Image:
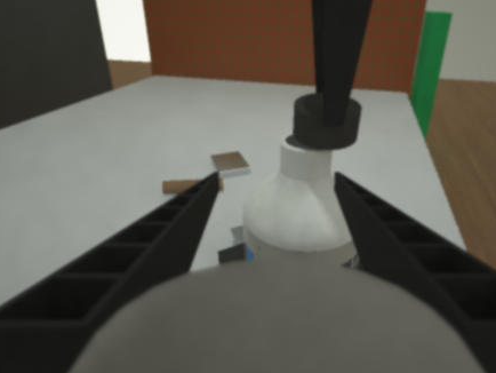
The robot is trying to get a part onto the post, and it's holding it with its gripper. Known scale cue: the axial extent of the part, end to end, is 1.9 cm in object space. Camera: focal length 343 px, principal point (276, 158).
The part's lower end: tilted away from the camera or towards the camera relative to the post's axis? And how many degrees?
7° away
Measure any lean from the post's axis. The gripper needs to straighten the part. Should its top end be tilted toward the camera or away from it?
away
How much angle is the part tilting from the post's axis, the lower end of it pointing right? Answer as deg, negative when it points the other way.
-1
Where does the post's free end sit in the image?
(306, 140)
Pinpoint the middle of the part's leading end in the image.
(324, 134)
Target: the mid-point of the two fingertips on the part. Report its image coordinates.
(328, 113)
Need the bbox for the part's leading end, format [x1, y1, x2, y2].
[292, 120, 357, 150]
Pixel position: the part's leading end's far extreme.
(325, 120)
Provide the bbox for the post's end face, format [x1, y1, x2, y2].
[281, 131, 332, 150]
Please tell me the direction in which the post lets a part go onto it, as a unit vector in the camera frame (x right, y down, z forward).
[-0.01, 0.91, 0.42]
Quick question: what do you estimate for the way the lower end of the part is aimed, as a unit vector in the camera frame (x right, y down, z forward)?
[-0.02, 0.85, 0.53]
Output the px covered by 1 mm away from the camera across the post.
0.6
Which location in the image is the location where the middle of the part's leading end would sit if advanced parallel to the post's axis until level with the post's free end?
(324, 141)
